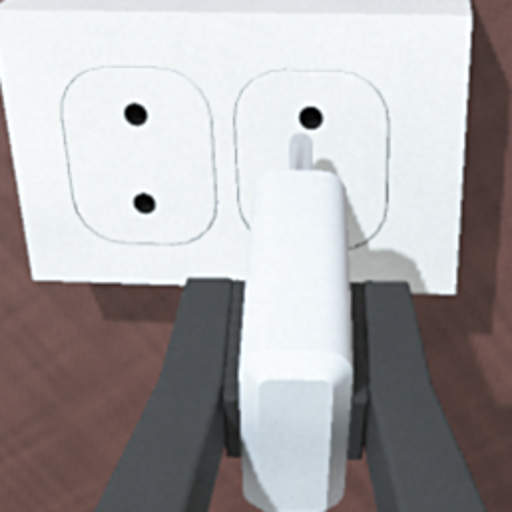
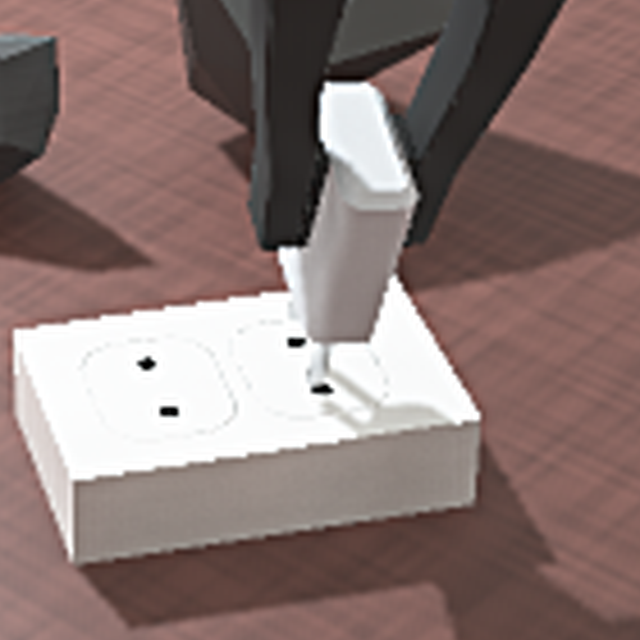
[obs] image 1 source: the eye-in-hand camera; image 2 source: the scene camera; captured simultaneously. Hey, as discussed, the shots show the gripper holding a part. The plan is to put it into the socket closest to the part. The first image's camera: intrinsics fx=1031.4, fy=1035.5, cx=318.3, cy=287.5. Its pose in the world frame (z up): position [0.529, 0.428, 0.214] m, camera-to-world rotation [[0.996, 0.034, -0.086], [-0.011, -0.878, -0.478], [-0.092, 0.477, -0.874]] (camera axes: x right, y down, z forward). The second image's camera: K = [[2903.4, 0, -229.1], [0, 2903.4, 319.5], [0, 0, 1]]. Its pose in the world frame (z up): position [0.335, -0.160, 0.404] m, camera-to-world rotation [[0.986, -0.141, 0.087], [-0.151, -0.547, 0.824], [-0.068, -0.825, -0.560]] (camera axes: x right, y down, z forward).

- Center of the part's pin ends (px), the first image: (300, 181)
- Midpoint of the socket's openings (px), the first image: (311, 164)
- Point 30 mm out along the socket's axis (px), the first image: (294, 229)
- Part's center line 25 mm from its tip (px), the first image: (298, 267)
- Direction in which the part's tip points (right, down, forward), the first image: [0.00, -0.68, 0.73]
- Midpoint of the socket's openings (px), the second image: (308, 365)
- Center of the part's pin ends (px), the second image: (304, 348)
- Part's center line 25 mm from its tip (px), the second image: (326, 271)
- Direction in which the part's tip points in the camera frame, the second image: [-0.06, 0.67, 0.74]
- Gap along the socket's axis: 5.8 mm
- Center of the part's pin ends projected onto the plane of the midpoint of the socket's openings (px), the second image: (303, 369)
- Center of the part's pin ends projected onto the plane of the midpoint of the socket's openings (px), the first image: (303, 170)
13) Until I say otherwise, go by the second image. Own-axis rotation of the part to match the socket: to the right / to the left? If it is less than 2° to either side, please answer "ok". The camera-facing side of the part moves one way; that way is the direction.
Right
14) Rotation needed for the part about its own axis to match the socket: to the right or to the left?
Right
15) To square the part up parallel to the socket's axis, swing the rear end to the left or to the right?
Left
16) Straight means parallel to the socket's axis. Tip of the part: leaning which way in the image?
Left
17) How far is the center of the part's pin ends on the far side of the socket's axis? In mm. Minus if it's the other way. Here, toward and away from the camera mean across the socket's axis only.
-1.8
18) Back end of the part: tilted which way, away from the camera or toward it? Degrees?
Toward the camera, 12°
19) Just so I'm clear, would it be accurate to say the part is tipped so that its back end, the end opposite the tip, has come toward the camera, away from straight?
Yes
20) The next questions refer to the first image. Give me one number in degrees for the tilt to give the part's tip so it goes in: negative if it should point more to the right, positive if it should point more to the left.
-9°
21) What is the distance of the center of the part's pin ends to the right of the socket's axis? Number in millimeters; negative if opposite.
-1.3
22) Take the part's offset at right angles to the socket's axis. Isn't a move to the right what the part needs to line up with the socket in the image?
Yes
